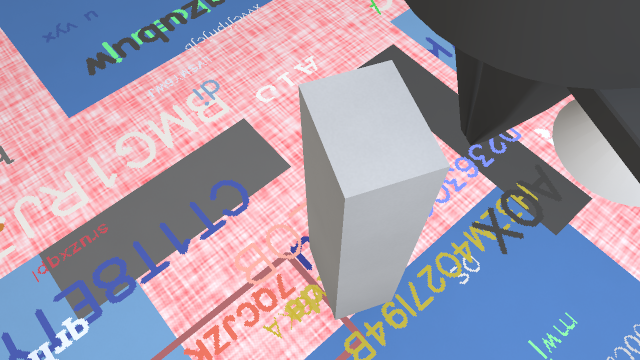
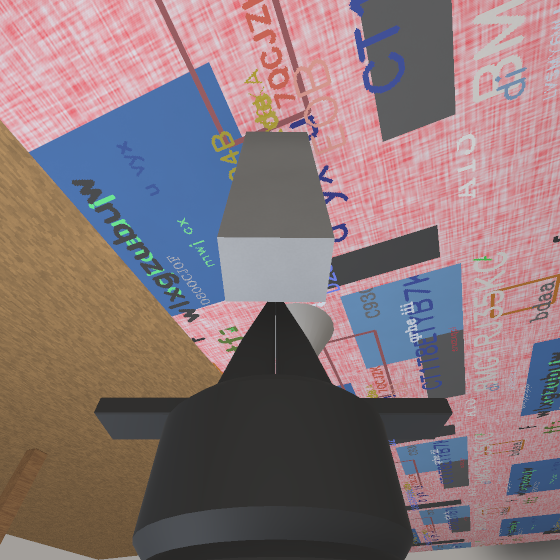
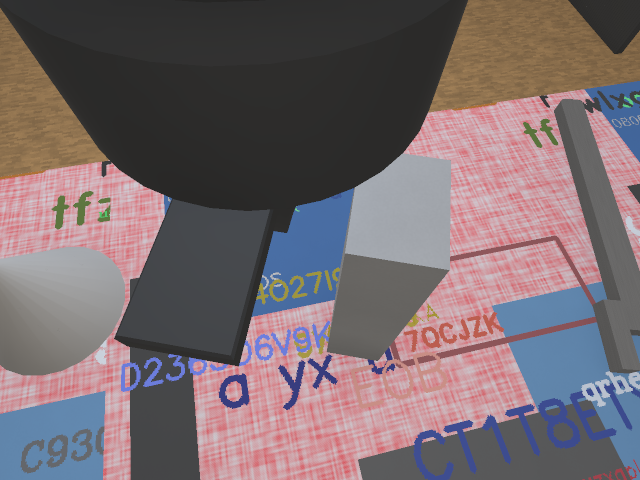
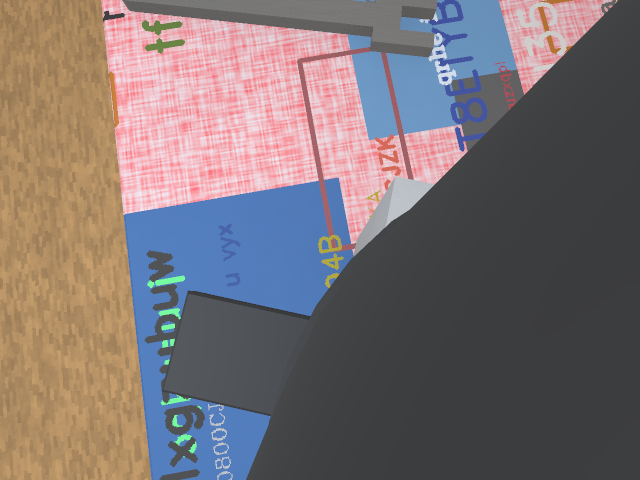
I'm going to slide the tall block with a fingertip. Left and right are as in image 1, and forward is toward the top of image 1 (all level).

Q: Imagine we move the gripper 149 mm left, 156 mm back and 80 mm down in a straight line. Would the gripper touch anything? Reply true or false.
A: true
